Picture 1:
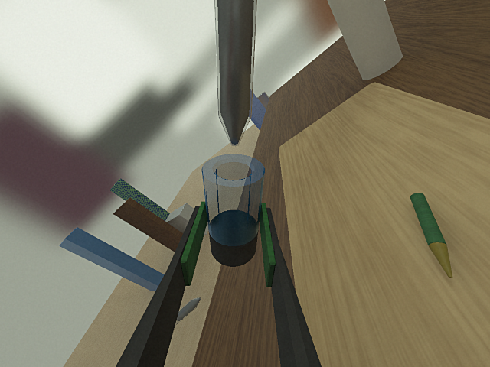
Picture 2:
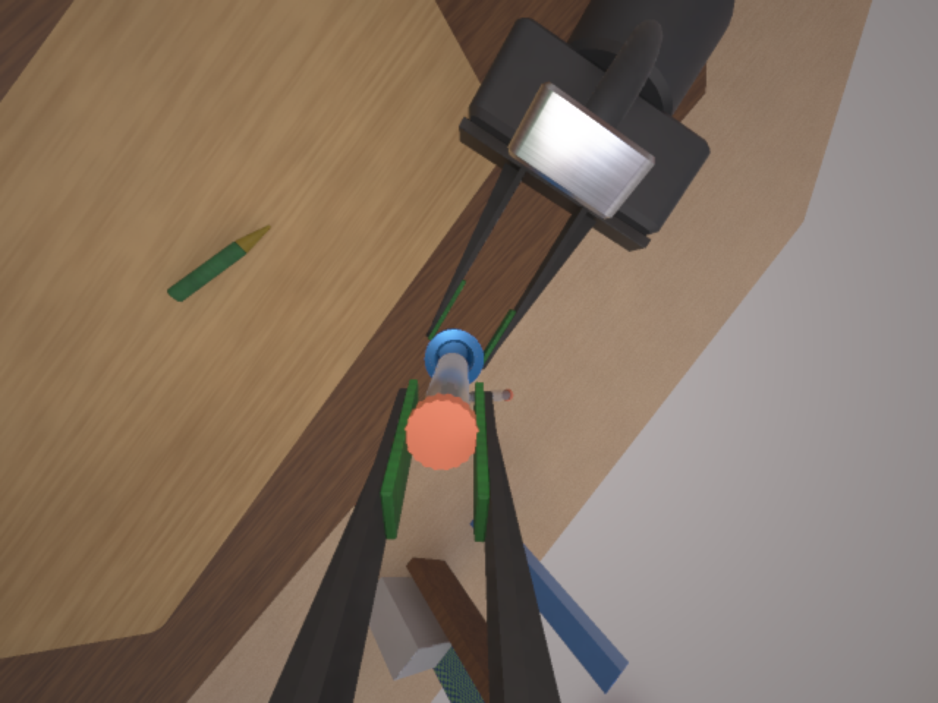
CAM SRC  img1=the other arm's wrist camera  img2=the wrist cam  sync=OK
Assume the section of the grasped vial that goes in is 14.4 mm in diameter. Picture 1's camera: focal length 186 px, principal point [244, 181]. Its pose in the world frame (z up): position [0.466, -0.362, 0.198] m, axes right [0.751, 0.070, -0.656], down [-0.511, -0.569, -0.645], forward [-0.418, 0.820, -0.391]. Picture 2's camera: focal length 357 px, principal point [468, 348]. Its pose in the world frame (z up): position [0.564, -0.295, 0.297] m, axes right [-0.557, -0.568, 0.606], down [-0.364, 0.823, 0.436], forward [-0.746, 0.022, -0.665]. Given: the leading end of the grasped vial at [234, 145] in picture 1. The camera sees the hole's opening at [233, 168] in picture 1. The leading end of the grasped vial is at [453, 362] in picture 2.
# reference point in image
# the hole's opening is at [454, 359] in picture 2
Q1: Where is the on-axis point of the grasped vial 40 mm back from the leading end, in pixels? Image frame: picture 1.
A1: [235, 37]
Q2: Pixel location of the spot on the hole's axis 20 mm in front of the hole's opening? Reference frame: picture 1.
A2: [233, 128]
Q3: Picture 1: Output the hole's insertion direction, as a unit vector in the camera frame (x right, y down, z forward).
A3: [-0.03, 0.82, 0.57]
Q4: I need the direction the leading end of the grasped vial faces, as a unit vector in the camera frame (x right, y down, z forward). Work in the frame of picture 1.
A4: [-0.03, 0.87, 0.49]
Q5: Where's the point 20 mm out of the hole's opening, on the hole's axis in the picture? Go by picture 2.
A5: [455, 363]
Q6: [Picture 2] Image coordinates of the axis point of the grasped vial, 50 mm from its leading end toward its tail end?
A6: [448, 390]
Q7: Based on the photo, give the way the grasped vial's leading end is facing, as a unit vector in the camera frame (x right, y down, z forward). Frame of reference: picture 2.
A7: [-0.01, -0.16, 0.99]
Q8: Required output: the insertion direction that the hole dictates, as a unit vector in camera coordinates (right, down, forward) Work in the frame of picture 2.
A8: [-0.06, -0.07, 1.00]
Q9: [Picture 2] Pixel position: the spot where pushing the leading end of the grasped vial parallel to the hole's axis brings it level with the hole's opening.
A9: [452, 360]
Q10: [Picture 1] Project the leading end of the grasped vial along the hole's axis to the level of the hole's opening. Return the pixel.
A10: [234, 167]
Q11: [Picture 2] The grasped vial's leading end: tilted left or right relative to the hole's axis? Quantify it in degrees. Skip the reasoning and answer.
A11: Right, 3 deg
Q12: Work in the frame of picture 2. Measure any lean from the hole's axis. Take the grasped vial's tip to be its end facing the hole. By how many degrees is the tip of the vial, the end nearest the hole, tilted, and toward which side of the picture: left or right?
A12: 3° to the right
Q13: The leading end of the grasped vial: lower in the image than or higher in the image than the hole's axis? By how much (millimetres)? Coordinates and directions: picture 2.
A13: 0 mm
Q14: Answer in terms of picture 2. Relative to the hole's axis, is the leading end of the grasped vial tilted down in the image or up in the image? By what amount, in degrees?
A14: Up, 5 deg
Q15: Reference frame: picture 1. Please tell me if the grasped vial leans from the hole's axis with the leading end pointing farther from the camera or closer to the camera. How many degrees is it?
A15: Closer, 6 deg
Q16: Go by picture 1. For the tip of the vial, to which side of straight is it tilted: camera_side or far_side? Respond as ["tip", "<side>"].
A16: ["tip", "camera_side"]
